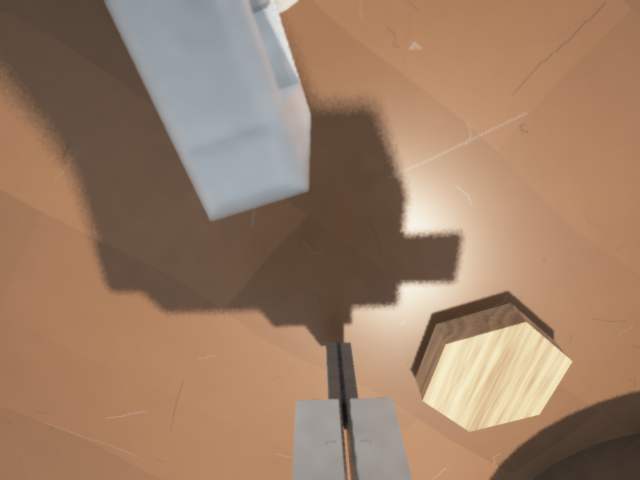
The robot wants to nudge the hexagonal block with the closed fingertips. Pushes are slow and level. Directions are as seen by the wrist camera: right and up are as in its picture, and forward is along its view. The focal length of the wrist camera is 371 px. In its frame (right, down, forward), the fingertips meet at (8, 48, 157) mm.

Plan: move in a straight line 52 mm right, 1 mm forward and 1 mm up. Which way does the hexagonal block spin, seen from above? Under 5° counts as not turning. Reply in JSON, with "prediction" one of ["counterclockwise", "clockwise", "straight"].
{"prediction": "clockwise"}

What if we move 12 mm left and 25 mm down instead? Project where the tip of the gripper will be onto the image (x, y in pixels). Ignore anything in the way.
(310, 413)

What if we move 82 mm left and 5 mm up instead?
(143, 341)

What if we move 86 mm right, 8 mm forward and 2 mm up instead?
(531, 343)
